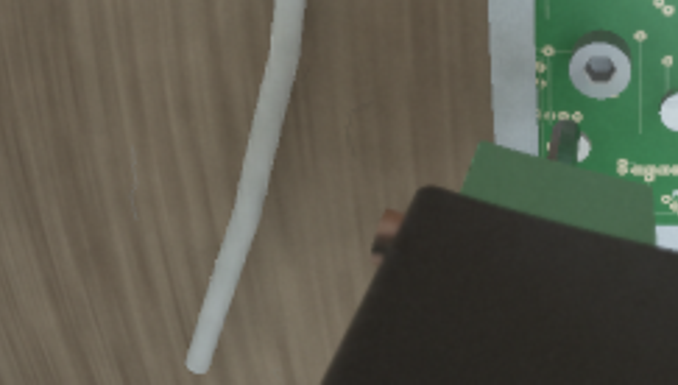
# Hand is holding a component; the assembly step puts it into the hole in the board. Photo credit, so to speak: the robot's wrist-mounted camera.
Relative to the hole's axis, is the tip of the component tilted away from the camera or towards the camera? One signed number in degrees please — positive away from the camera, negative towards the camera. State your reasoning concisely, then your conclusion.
Tip at (567, 129)
10 mm back along its center line: (561, 162)
If it were straight, that would be at (561, 159)
The difference has a component of 2.7 px away from the camera
At about 5.9 px/mm, that's 2.7 / 5.9 = 0.5 mm
Its tail end leans asin(0.5 / 10) = 3° that way, so its tip points towards the camera
So: -3
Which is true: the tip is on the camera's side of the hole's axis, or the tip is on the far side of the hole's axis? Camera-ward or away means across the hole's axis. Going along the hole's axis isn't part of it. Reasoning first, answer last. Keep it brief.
Tip at (567, 129), hole at (600, 71)
Gap along the axis ≈ 11.1 mm
Pushed straight in, it lands at (572, 99)
Its miss has a component of 31.8 px away from the camera
Scale that way ≈ 5.45 px/mm
Offset = 31.8 / 5.45 = 5.8 mm
So: Far side
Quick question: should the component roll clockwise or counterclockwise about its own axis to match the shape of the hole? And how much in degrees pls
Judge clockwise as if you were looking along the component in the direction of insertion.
Can't tell exactly from this view: probably between 0° and 27° counterclockwise. A closer look or another angle would help.
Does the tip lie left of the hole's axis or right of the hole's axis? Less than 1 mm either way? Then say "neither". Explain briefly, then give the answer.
Tip at (567, 129), hole at (600, 71)
Gap along the axis ≈ 11.1 mm
Pushed straight in, it lands at (572, 99)
Its miss has a component of 23.5 px left
Scale that way ≈ 6.16 px/mm
Offset = 23.5 / 6.16 = 3.8 mm
So: Left
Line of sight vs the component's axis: 30°
